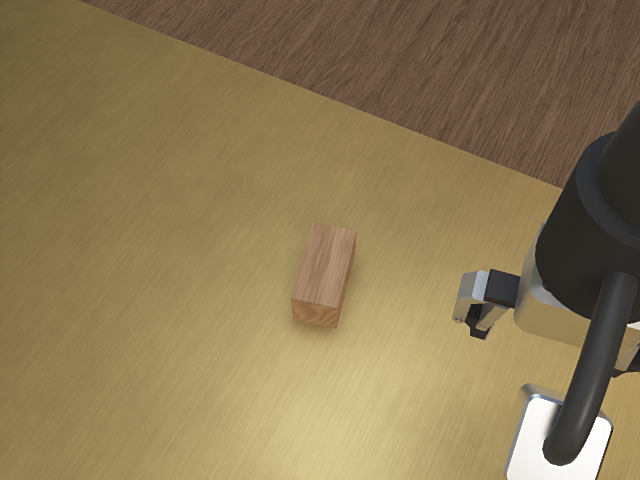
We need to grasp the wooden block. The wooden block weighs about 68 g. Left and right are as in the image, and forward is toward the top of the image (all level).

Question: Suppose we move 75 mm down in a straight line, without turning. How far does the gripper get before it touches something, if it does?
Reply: All the way
